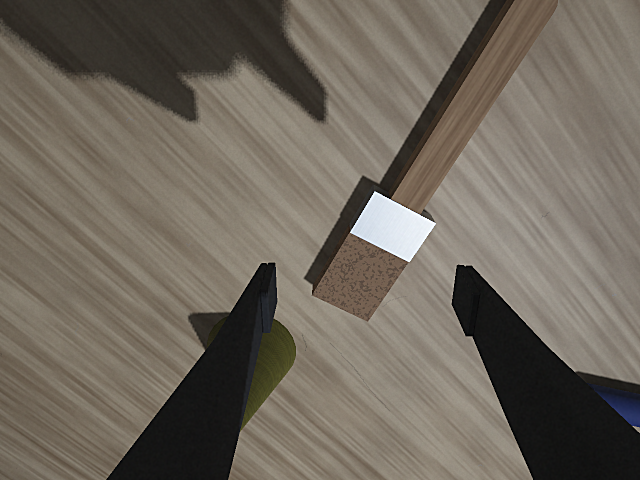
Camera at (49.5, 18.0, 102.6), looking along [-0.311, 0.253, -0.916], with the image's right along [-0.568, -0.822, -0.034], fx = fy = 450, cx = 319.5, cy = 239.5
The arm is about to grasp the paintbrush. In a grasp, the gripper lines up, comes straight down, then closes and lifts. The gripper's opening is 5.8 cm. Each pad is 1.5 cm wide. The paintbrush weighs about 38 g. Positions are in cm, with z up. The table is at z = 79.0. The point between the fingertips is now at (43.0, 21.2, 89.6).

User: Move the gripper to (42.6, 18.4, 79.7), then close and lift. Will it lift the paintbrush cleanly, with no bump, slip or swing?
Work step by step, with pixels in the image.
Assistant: Open fingertips: (348, 169) and (461, 169)
Their height above the table: 0.7 cm
Way in: clear.
The fingers overlap it by 0.5 cm from their tips.
Width at the pads: 2.4 cm
Once gripped, the pads press on it head-on.
Weight: about 38 g
Center of mass: (410, 193), 1.4 cm horizontally from the middle of where it's gripped
The pads can hold that.
Answer: Yes.
